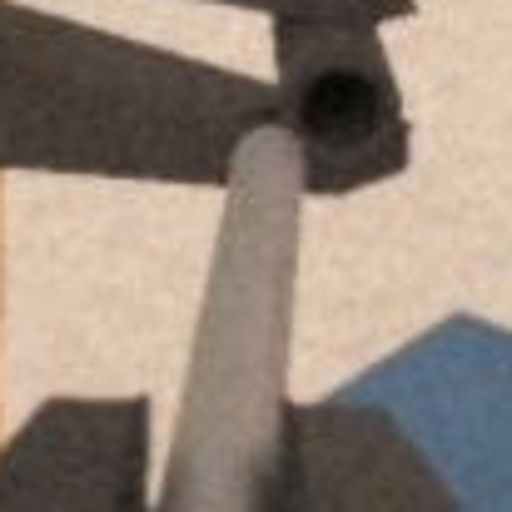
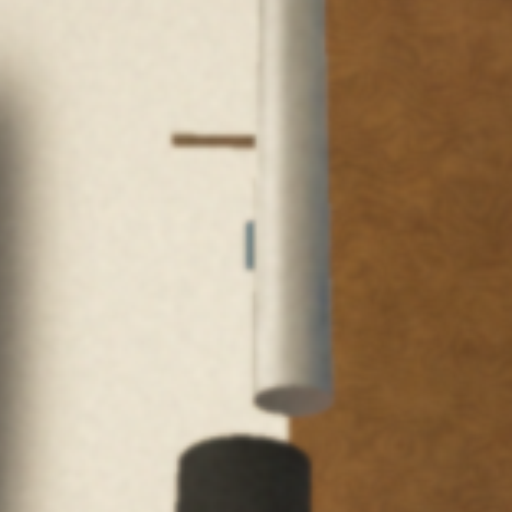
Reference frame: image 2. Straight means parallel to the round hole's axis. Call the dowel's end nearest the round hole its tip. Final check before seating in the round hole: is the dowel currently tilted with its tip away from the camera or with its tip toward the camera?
It is tilted with its tip 4° away from the camera.
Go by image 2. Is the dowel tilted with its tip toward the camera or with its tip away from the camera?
It's tilted 4° with its tip away from the camera.
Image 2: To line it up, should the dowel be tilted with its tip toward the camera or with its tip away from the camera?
Tilt it 4° with its tip toward the camera.
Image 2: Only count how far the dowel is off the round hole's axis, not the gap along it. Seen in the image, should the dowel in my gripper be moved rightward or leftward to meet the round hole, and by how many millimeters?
Leftward, 4.2 mm
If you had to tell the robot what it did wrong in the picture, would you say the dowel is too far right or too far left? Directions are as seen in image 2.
I'd say it's too far right.
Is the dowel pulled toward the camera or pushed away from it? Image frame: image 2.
pulled
